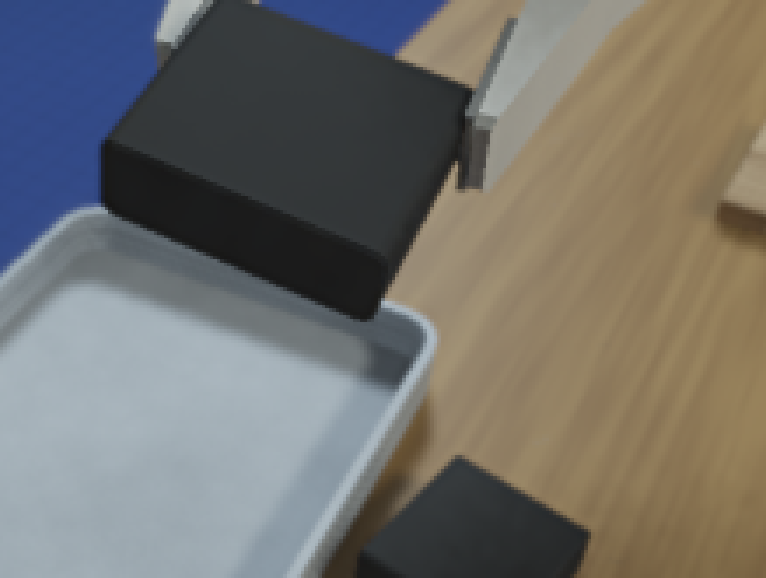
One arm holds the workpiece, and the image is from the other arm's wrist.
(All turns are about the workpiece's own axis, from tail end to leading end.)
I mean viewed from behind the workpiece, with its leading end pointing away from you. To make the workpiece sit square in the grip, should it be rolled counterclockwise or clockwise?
Clockwise
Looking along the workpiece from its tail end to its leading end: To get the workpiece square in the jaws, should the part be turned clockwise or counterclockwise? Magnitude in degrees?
Clockwise, 8°
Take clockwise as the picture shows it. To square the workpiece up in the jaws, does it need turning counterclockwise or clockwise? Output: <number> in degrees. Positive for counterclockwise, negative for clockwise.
8
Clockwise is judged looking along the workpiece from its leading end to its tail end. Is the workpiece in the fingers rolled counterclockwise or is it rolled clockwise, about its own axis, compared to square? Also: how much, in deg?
Clockwise, 8°
